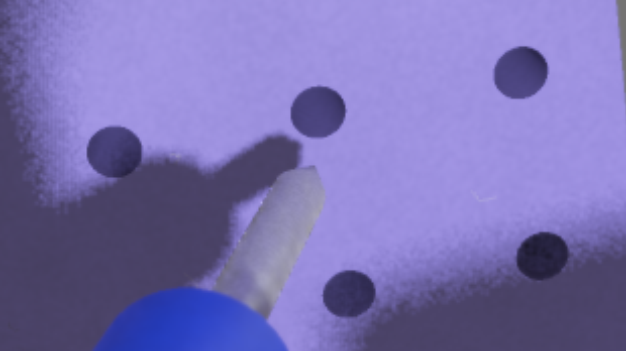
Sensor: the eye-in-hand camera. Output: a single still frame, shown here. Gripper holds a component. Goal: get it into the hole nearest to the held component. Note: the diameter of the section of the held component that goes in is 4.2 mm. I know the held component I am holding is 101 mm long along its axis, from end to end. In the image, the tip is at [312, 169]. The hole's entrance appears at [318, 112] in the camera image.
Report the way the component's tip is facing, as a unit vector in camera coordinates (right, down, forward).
[0.18, -0.39, 0.90]
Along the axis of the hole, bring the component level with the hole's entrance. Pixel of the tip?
[295, 112]
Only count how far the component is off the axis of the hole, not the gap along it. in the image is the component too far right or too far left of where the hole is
too far left
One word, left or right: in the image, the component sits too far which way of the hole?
left
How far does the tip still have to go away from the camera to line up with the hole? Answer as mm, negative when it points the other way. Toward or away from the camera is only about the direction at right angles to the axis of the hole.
0.6
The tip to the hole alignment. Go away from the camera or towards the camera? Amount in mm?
Away, 0.6 mm
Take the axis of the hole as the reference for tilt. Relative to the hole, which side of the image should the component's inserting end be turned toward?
Left
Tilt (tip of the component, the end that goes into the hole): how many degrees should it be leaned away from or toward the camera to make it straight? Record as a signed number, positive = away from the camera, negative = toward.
-8°
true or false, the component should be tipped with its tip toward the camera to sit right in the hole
true
